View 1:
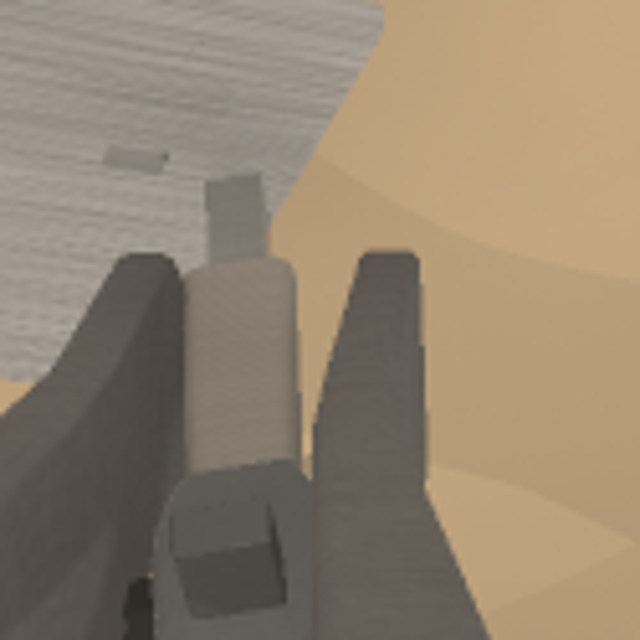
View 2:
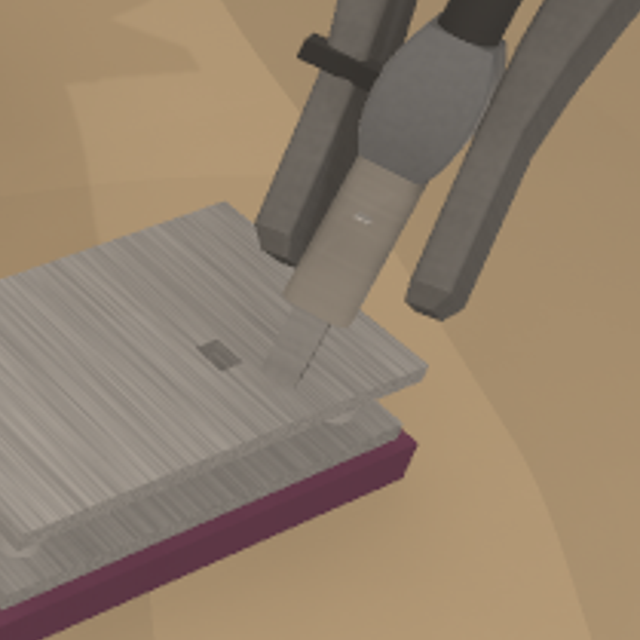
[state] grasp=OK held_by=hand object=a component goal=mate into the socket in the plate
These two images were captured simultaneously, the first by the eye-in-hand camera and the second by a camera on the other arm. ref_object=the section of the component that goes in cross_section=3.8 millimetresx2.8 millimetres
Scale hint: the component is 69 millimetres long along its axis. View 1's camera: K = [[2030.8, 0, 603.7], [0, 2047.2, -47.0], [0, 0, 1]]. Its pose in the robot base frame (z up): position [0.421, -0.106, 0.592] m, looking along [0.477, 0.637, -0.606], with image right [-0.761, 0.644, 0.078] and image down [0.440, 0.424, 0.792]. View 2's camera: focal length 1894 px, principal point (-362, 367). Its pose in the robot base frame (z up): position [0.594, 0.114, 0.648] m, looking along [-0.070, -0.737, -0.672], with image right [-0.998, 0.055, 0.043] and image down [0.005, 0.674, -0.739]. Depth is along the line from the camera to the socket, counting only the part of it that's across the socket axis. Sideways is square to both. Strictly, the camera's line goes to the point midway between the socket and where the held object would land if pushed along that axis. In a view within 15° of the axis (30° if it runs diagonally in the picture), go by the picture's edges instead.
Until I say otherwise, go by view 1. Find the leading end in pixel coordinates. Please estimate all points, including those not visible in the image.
(236, 189)
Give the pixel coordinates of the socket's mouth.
(134, 160)
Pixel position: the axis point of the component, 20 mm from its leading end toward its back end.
(243, 421)
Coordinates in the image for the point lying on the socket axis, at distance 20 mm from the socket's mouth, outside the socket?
(114, 434)
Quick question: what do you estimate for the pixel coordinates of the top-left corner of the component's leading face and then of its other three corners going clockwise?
(205, 179), (260, 170), (266, 199), (212, 207)
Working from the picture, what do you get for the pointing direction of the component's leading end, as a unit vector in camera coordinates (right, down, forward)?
[-0.16, -0.62, 0.77]
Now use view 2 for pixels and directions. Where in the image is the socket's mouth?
(219, 355)
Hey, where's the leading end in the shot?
(279, 375)
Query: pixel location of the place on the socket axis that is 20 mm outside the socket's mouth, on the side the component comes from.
(269, 205)
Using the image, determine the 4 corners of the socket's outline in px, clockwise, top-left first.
(194, 347), (217, 339), (243, 362), (221, 371)
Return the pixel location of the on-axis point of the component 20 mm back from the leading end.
(369, 212)
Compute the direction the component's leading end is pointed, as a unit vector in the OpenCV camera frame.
[-0.25, 0.80, 0.54]
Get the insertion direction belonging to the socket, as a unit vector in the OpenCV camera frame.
[-0.04, 0.74, 0.67]
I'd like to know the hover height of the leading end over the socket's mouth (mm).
2.0
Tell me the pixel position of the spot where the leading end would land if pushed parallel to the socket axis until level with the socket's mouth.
(274, 389)
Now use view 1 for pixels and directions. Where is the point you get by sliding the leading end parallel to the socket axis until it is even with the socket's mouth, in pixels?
(237, 164)
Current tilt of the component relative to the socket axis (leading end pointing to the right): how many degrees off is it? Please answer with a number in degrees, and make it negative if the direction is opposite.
-2
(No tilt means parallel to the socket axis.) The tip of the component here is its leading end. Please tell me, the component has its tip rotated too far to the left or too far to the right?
Too far to the left.
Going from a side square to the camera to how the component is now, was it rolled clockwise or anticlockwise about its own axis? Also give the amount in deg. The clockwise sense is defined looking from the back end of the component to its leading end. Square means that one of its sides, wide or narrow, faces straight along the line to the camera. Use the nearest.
Can't tell exactly from this view: somewhere between 19° clockwise and 22° anticlockwise. I'd look again from closer, or from another side.
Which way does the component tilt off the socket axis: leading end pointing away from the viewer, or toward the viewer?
away
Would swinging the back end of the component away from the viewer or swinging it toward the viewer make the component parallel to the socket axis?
away
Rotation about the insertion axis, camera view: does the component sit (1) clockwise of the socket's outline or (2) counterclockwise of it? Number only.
2
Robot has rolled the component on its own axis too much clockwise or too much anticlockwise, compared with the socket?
anticlockwise
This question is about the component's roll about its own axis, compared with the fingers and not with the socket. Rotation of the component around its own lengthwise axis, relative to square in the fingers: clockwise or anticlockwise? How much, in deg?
Unclear from this view: somewhere between 9° clockwise and 19° anticlockwise. I'd look again from closer, or from another side.
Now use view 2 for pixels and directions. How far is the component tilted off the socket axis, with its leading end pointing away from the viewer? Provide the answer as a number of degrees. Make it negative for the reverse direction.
-13
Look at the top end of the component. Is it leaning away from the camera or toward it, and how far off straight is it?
Away from the camera, 13 degrees
